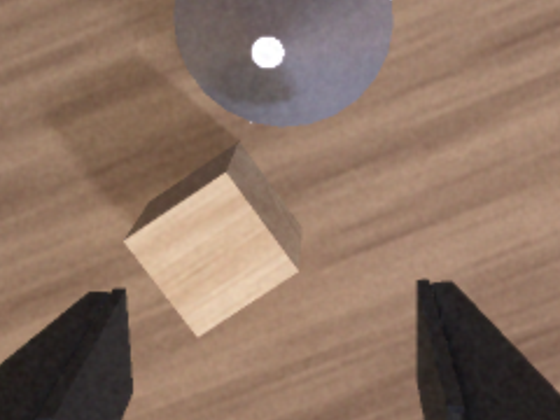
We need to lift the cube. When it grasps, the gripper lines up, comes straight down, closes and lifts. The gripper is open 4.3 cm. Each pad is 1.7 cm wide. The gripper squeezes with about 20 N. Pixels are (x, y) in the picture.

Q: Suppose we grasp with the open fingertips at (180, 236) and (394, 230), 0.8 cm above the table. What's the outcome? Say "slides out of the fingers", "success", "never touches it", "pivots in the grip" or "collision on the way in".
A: collision on the way in
